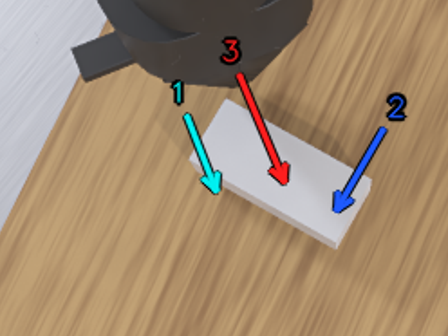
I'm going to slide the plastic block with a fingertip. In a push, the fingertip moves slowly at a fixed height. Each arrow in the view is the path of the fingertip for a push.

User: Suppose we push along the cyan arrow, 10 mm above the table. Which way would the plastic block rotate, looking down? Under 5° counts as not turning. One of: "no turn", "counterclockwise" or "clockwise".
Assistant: counterclockwise
